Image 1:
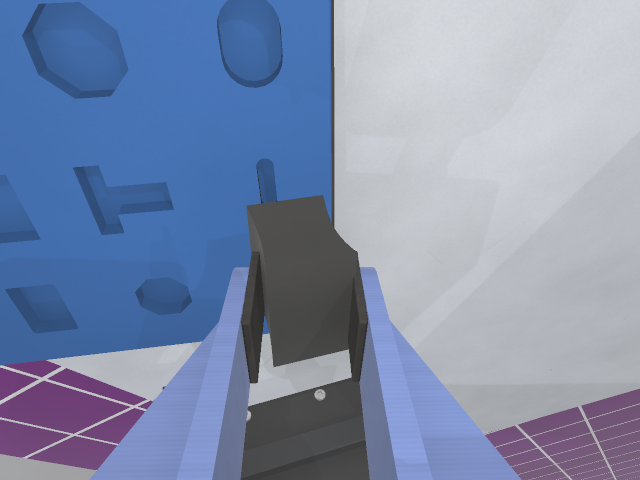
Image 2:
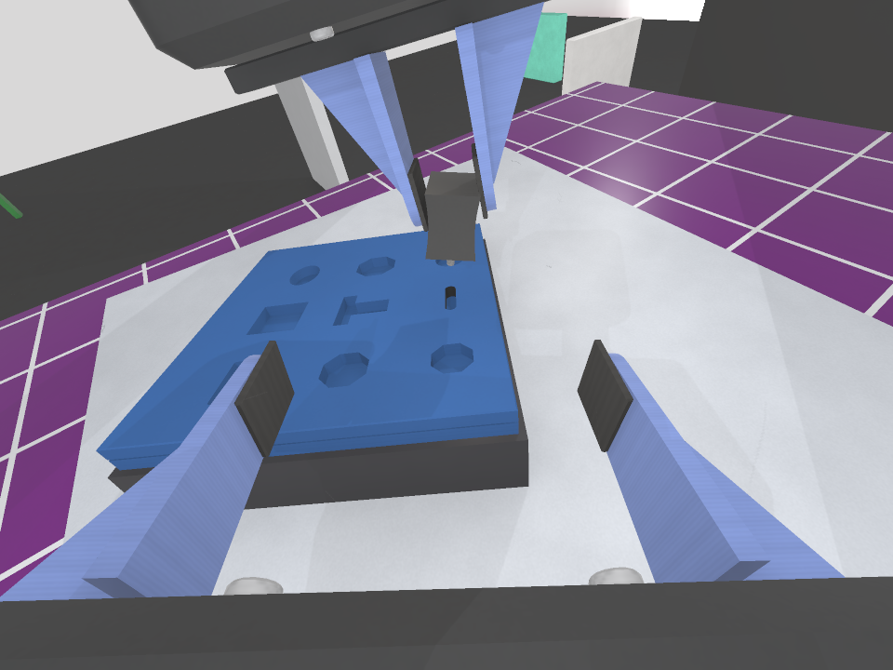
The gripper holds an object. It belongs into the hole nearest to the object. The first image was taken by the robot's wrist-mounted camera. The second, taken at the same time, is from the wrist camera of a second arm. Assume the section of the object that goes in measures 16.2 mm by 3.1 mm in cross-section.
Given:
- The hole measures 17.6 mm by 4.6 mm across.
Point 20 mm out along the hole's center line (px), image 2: x=443, y=252
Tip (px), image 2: x=450, y=258
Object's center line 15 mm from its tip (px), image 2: x=452, y=218
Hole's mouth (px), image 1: x=267, y=187
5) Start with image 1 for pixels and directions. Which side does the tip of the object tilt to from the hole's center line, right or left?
Left
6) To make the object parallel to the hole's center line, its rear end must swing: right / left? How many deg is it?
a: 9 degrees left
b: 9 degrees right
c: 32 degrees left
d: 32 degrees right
a
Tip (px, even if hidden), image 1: x=282, y=235
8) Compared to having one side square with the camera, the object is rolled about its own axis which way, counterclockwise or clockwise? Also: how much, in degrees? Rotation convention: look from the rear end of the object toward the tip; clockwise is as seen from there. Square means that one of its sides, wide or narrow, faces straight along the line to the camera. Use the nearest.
Clockwise, 15 degrees
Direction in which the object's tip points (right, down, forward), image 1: [-0.29, -0.58, 0.76]
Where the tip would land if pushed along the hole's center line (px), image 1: x=277, y=195
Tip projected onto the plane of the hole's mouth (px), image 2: x=456, y=300
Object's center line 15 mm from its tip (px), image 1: x=297, y=275
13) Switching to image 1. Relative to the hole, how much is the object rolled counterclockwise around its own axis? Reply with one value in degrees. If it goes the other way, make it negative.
-2
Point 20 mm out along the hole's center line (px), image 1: x=270, y=230
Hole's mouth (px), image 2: x=450, y=297
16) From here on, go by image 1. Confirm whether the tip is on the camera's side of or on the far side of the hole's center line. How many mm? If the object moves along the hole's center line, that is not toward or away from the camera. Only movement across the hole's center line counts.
Far side, 3 mm
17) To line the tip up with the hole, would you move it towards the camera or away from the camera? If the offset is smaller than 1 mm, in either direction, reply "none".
Towards
